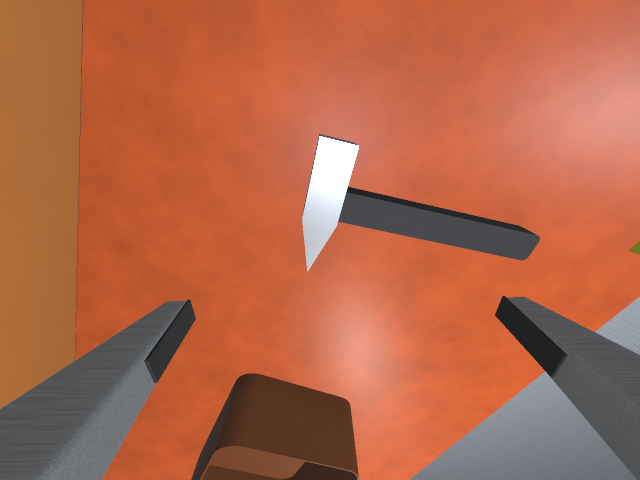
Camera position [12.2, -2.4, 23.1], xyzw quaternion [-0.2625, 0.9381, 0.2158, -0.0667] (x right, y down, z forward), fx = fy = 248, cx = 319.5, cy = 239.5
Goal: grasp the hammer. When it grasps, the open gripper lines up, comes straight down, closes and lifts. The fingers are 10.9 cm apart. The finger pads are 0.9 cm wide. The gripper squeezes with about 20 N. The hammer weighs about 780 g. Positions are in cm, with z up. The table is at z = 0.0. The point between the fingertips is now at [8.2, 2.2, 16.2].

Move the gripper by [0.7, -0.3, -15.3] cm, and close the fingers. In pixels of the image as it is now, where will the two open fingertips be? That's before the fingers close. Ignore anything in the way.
[263, 185] and [384, 184]

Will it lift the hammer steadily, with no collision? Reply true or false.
true
